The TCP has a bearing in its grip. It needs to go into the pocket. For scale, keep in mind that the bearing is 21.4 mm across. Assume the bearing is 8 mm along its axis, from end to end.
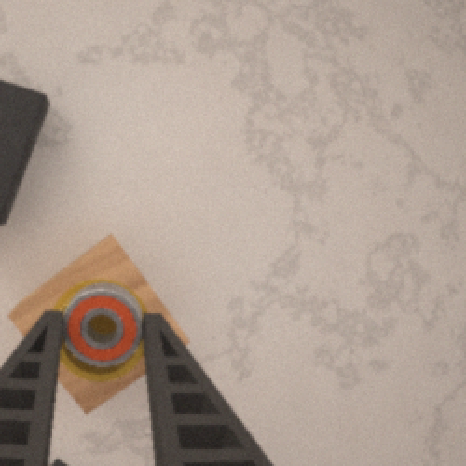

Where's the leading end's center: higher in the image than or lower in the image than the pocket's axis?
higher
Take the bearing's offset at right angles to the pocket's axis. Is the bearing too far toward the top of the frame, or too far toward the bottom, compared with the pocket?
Too far toward the top
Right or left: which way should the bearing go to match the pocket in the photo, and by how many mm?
Left, 1.2 mm
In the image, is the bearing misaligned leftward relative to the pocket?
No
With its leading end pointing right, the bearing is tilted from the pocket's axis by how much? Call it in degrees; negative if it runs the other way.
5.7
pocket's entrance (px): [99, 337]
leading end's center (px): [104, 320]
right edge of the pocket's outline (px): [138, 337]
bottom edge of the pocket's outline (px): [99, 374]
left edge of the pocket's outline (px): [60, 337]
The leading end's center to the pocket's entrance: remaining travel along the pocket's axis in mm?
Unclear when looking along the axis: about 0 to 9 mm. A side view would settle it.
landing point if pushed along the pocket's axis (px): [104, 318]
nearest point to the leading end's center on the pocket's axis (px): [99, 339]
